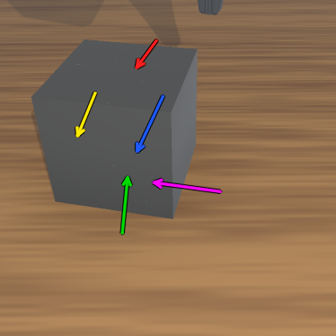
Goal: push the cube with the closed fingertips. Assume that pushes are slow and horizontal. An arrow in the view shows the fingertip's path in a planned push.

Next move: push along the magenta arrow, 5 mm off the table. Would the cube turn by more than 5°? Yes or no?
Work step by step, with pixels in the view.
The push goes from [220, 191] to [154, 182].
In the view, it goes mostly left.
The center of mass is at [126, 124]. Projected to the push's height, it's at [130, 164].
The push's line passes below the center of mass.
Pushing left, below the center of mass, turns it clockwise.
Answer: Yes
